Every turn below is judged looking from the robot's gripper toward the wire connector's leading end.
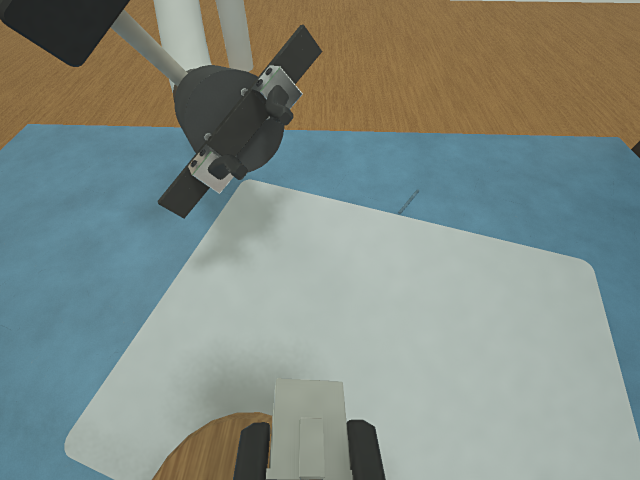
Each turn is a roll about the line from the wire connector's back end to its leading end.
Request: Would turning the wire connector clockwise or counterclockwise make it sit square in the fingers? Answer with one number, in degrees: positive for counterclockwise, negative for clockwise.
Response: 8.4

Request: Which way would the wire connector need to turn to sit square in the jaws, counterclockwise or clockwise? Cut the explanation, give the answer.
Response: counterclockwise
